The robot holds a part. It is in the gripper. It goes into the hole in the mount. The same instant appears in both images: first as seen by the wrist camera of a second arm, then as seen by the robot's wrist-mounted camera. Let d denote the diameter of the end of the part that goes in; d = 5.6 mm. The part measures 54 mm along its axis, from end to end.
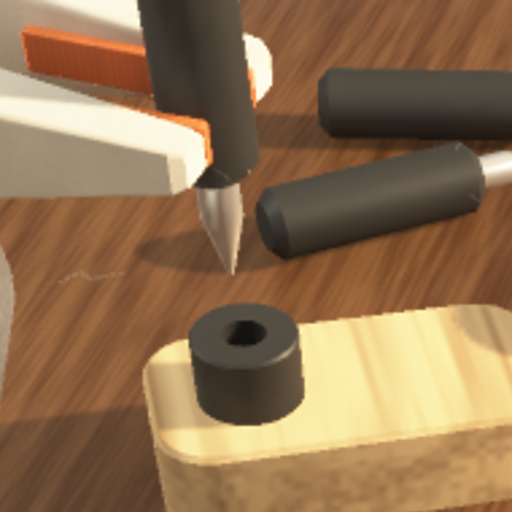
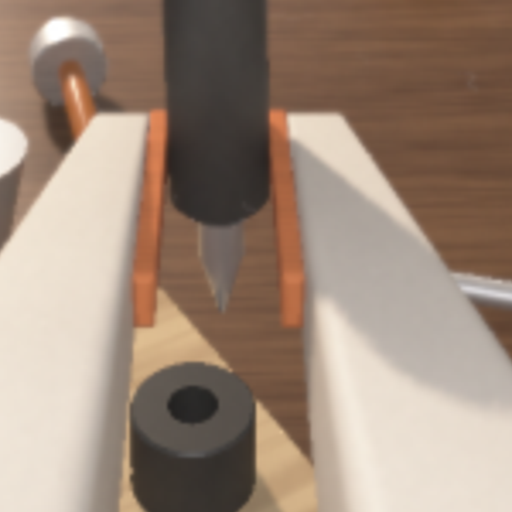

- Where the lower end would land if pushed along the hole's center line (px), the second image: [222, 398]
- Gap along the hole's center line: 12 mm
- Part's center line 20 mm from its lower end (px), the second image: [218, 164]

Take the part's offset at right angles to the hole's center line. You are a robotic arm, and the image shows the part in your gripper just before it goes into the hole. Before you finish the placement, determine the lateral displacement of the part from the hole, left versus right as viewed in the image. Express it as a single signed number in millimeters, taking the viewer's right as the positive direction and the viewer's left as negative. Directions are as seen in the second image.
+4 mm

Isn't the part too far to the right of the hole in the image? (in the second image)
Yes
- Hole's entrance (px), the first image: [243, 333]
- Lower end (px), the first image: [230, 273]
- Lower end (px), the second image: [222, 310]
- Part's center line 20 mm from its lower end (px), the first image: [208, 132]
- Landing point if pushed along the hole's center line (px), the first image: [240, 349]
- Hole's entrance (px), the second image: [192, 404]

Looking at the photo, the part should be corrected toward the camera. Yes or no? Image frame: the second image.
Yes

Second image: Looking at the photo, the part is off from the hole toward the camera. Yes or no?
No
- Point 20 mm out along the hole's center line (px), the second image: [192, 259]
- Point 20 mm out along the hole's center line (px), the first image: [228, 206]

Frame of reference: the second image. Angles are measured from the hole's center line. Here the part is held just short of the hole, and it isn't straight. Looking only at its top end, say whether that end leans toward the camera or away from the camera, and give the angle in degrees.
Toward the camera, 2.5°
